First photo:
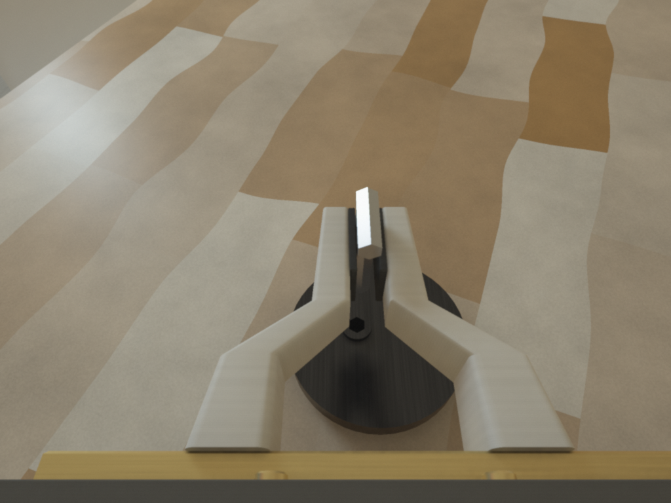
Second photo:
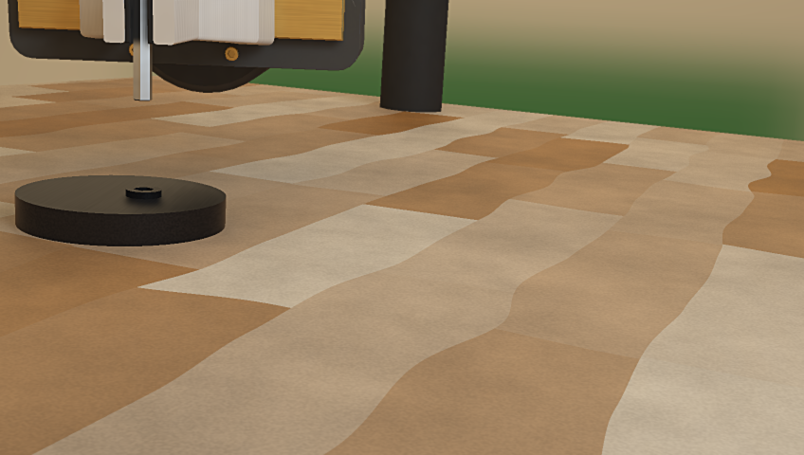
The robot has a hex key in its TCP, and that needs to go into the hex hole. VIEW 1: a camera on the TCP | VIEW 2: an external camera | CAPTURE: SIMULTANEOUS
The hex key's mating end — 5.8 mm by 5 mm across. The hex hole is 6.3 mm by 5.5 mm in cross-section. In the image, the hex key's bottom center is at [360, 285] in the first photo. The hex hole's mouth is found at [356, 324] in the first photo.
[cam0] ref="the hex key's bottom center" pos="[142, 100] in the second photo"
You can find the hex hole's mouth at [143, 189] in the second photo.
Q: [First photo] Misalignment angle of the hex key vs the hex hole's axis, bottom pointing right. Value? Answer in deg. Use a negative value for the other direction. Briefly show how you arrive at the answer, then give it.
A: Bottom at [360, 285]
30 mm back along its center line: [365, 224]
If it were straight, that would be at [363, 223]
The difference has a component of 2.5 px right
At about 4.11 px/mm, that's 2.5 / 4.11 = 0.6 mm
Its upper end leans asin(0.6 / 30) = 1° that way, so its bottom points left
=> -1
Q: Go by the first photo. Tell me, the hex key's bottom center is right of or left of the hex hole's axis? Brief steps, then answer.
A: Bottom at [360, 285], hex hole at [356, 324]
Gap along the axis ≈ 27.3 mm
Pushed straight in, it lands at [358, 325]
Its miss has a component of 2.0 px right
Scale that way ≈ 2.83 px/mm
Offset = 2.0 / 2.83 = 0.7 mm
=> Right
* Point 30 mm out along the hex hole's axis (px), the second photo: [145, 91]
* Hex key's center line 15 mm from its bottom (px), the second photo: [142, 50]
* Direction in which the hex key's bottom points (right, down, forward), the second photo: [-0.05, 0.98, 0.20]
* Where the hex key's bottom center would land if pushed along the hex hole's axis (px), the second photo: [141, 188]
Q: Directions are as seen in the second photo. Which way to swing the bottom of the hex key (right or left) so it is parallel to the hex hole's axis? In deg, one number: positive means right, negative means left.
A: -1
